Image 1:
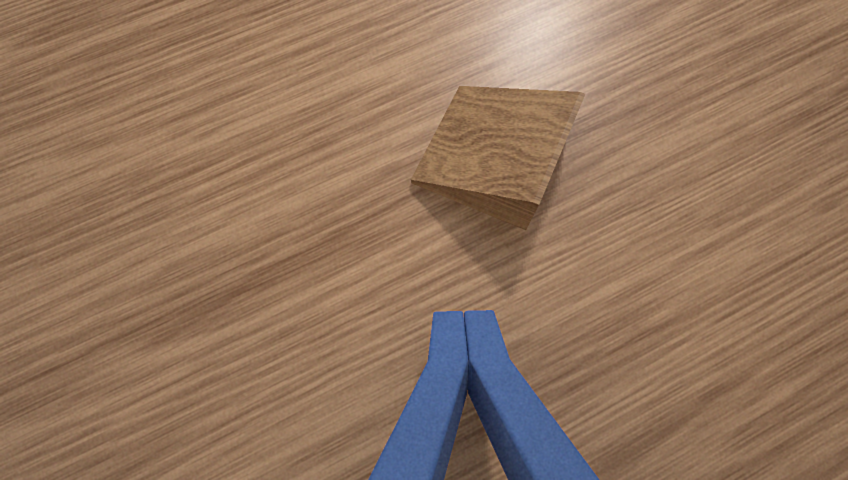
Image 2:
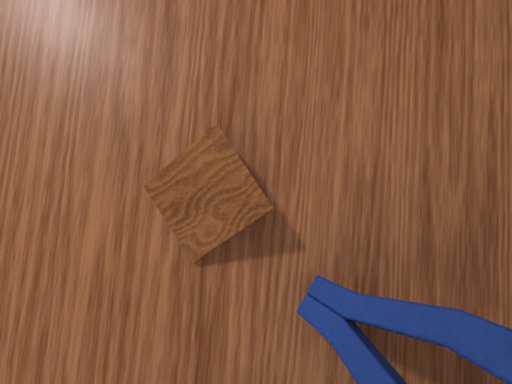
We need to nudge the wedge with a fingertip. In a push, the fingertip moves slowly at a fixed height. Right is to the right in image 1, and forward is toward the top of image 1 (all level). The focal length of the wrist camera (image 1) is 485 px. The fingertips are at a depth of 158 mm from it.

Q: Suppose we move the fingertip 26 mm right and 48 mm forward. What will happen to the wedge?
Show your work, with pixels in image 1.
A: The push goes from (463, 329) to (533, 195).
In image 1, it goes mostly up.
The center of mass is at (508, 151).
The push's line passes right of the center of mass.
Pushing up, right of the center of mass, turns it counterclockwise.
Answer: It slides, and turns counterclockwise by about 20° (seen from above).
